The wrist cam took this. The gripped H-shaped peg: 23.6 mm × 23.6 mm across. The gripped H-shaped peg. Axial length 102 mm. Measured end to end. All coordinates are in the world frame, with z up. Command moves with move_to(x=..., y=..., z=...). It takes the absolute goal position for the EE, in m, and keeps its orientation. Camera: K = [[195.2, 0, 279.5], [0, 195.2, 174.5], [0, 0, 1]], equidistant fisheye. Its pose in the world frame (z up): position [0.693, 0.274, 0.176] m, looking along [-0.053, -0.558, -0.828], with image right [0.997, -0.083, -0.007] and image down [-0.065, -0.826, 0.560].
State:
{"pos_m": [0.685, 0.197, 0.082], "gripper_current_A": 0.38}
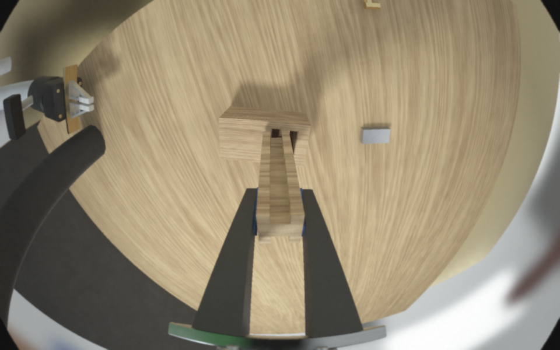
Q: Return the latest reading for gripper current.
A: 0.38 A

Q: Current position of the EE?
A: [0.685, 0.197, 0.082]

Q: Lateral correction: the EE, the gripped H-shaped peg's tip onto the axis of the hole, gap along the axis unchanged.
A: move_to(x=0.692, y=0.196, z=0.082)

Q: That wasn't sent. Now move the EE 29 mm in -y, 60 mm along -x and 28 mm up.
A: move_to(x=0.625, y=0.168, z=0.110)
